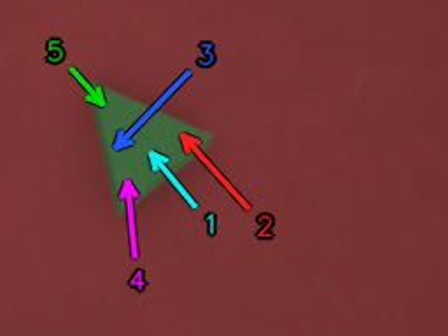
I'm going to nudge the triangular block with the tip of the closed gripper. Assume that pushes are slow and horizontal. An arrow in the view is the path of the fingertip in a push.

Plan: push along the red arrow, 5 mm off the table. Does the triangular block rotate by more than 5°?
Yes
